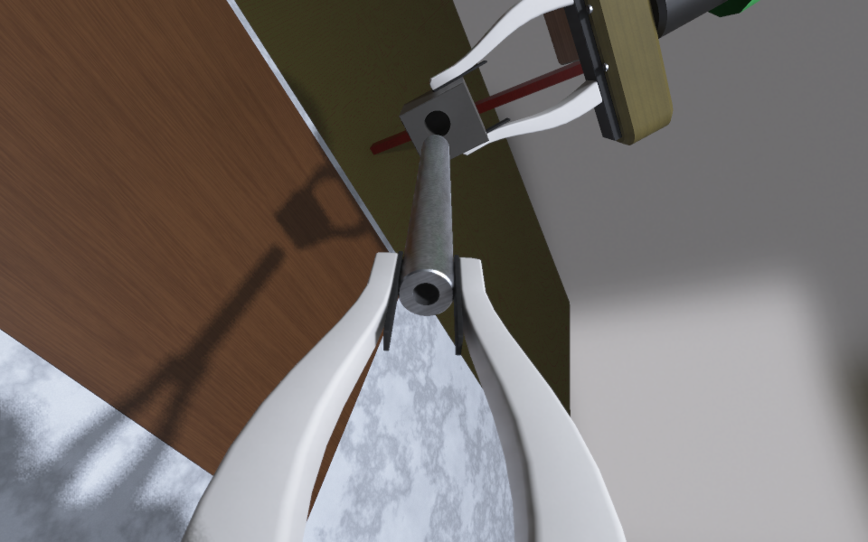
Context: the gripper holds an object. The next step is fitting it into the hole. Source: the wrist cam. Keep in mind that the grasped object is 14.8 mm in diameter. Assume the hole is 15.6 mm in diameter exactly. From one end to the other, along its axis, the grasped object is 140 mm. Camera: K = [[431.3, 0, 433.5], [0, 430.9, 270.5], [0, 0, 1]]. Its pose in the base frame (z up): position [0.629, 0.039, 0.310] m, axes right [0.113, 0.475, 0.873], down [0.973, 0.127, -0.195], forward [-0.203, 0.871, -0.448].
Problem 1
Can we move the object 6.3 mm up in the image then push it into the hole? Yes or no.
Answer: Yes. It's already straight, so go ahead.

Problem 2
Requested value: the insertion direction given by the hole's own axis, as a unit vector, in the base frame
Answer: [-0.67, 0.69, -0.27]

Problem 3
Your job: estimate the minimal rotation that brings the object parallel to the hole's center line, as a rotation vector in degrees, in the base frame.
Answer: [0, 0, 0]
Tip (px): [435, 148]
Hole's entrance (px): [437, 124]
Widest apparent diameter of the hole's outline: 27 px
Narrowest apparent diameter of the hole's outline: 26 px
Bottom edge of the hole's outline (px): [437, 137]
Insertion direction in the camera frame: [0.02, -0.51, 0.86]
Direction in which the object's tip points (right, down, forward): [0.02, -0.51, 0.86]
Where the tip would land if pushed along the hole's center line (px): [436, 135]
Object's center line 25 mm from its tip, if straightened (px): [434, 162]
